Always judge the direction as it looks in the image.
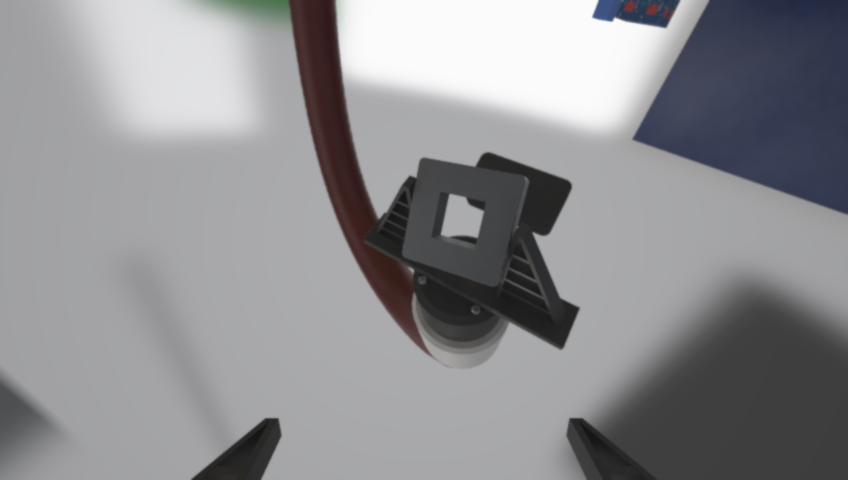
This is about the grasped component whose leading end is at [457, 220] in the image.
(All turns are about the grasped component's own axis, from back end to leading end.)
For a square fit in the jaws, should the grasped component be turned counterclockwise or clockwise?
Clockwise
